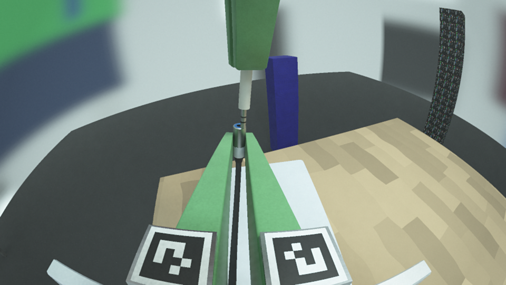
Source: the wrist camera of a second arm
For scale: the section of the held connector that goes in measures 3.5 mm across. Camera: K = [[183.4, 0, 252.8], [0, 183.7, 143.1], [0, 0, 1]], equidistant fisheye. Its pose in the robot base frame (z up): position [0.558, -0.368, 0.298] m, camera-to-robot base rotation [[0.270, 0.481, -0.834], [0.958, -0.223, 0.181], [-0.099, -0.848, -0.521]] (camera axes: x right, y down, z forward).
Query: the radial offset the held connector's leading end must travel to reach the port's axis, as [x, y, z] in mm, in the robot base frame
[-4.2, -1.3, 0.4]
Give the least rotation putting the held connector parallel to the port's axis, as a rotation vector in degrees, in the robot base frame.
[2, 1, 0]
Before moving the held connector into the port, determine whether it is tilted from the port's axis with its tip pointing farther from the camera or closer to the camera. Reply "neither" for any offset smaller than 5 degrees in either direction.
neither
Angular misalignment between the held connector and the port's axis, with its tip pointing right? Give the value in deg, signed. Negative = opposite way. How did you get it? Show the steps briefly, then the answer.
Tip at (242, 128)
30 mm back along its center line: (245, 82)
If it were straight, that would be at (244, 83)
The difference has a component of 1.1 px right
At about 1.69 px/mm, that's 1.1 / 1.69 = 0.7 mm
Its back end leans asin(0.7 / 30) = 1° that way, so its tip points left
=> -1
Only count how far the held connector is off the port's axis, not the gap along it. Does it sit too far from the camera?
No.
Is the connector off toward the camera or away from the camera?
toward the camera
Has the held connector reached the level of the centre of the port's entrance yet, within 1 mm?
Yes
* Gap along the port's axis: 0.2 mm
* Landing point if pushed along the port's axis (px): (242, 128)
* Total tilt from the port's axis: 2 degrees
